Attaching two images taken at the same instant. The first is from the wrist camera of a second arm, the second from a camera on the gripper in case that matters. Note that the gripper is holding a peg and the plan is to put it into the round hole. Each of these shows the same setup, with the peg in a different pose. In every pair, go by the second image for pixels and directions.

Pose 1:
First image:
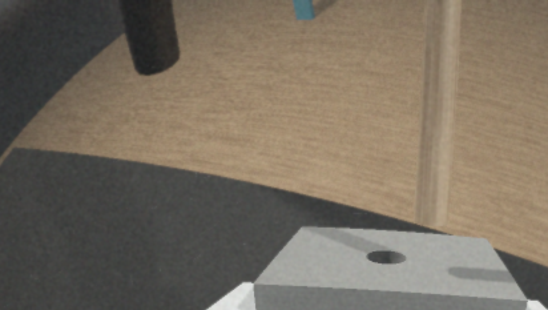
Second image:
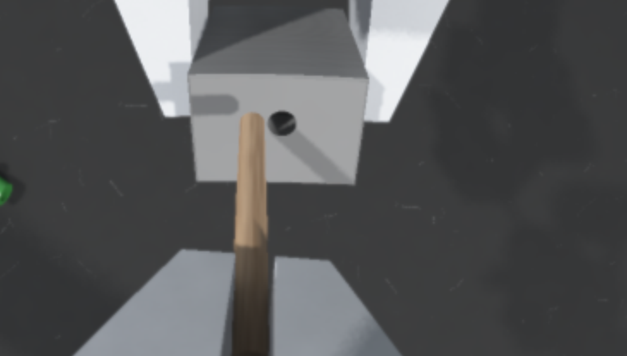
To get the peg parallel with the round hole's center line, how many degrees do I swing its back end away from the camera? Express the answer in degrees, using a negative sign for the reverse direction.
-4
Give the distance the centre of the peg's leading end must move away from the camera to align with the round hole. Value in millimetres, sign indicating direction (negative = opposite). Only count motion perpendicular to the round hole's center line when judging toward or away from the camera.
3.5
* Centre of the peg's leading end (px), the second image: (252, 122)

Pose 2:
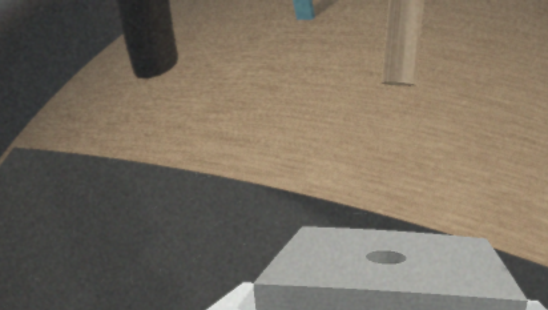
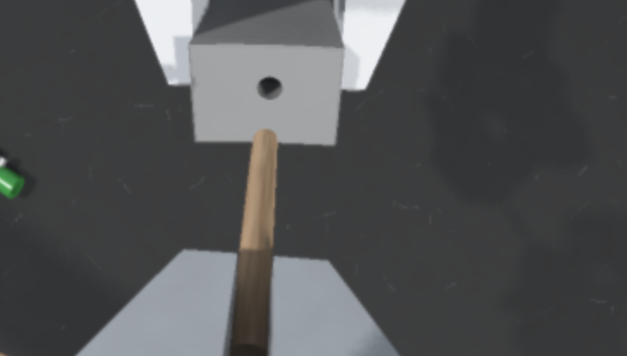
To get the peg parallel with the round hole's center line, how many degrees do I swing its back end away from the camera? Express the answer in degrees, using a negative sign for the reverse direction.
0
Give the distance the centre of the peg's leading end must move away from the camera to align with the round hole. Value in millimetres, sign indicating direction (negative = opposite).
0.0
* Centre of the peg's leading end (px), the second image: (265, 139)

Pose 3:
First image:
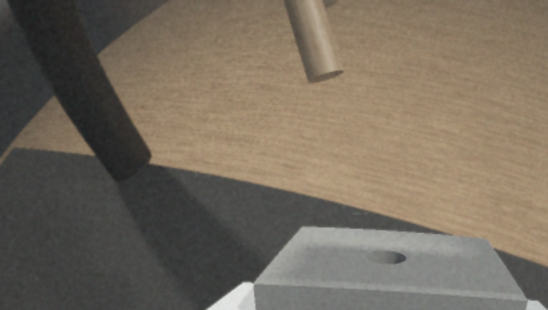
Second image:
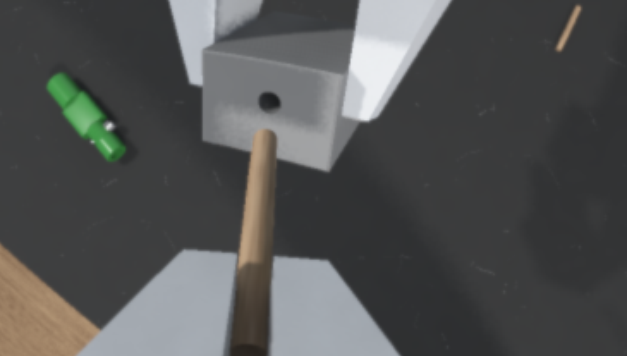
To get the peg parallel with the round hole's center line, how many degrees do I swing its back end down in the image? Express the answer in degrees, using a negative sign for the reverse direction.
-3
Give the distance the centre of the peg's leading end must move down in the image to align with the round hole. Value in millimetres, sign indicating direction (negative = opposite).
3.1
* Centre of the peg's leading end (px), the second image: (265, 139)
